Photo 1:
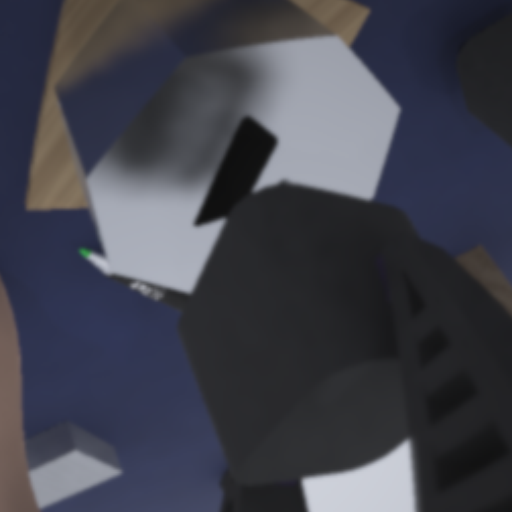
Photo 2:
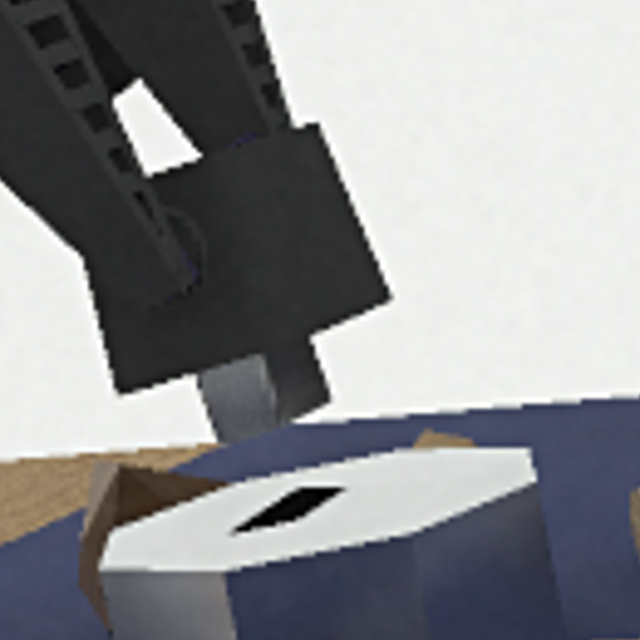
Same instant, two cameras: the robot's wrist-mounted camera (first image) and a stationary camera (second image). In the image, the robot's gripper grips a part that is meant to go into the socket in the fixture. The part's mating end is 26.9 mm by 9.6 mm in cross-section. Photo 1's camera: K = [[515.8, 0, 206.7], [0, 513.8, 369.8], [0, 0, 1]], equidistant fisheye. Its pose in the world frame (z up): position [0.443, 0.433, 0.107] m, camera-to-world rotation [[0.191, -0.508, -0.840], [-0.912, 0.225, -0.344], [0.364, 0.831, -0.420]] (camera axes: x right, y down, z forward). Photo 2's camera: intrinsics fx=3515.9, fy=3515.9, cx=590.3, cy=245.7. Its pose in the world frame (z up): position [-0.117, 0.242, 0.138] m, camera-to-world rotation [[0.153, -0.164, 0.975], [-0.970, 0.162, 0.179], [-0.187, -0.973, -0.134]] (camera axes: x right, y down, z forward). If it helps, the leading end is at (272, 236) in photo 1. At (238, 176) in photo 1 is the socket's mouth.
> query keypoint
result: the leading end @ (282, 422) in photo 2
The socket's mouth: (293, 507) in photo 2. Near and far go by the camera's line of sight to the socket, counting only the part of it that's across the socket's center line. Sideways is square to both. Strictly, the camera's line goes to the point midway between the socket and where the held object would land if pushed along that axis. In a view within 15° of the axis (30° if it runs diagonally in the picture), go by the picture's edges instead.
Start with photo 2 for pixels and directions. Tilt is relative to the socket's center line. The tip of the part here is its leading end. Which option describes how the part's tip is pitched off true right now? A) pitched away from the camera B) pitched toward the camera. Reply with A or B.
B
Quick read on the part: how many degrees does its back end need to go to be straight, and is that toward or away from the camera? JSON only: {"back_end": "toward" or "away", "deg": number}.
{"back_end": "toward", "deg": 6}
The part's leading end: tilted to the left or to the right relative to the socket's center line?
right
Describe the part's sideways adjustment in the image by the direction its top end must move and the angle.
Right, 7°
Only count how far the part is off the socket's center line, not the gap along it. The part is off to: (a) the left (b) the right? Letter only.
b
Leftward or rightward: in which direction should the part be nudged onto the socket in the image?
Leftward
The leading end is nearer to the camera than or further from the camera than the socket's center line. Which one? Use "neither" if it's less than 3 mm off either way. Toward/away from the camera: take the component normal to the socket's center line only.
nearer
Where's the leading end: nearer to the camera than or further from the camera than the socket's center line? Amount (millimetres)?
4.1 mm nearer
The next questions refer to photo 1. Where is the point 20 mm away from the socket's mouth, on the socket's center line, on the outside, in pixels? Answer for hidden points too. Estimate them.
(284, 248)
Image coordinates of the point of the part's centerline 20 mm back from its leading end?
(311, 318)
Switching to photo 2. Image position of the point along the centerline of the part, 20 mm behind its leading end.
(239, 294)
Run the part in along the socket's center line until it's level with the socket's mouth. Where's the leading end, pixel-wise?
(300, 510)
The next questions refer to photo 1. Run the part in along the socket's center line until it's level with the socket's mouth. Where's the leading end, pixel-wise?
(243, 189)
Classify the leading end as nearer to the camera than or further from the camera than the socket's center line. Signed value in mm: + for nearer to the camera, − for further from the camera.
-4.1
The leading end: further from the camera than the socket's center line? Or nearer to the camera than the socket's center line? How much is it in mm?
4.1 mm further
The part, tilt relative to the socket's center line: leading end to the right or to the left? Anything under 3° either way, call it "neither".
right
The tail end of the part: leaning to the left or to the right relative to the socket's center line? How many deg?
4° left
